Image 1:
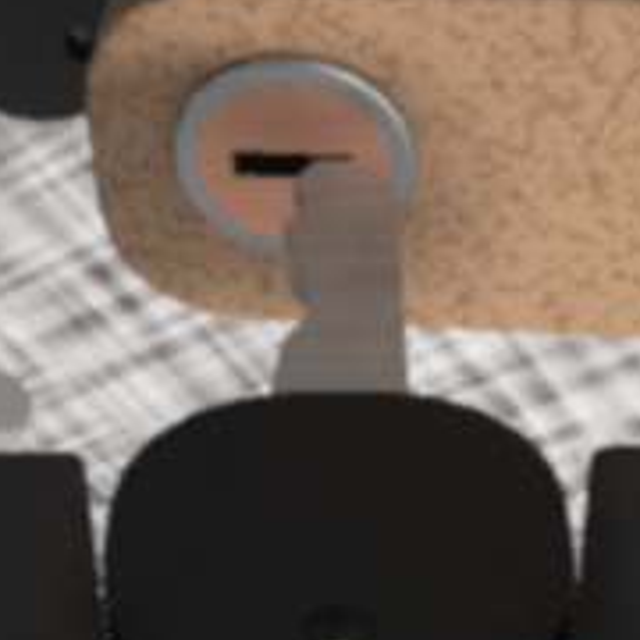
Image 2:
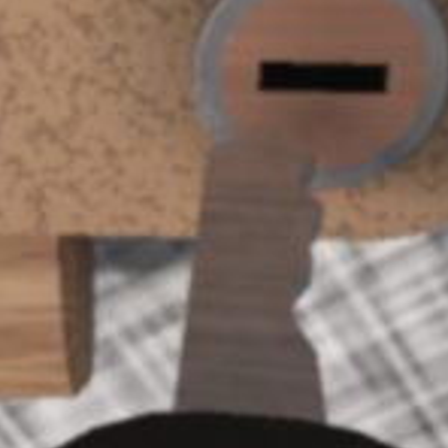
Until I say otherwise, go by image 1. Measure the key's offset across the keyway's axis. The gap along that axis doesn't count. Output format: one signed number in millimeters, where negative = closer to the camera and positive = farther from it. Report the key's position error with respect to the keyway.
-3.3
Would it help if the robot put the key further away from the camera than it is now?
Yes
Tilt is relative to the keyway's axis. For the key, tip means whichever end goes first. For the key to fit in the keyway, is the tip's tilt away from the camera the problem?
Yes
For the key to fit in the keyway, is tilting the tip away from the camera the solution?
No
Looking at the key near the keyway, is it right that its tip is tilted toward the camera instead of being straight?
No
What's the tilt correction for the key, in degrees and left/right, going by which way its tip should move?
4° right
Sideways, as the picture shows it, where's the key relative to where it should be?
Too far right
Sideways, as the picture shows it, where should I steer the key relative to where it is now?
Further left
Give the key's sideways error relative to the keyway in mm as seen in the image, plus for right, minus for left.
+3.1 mm
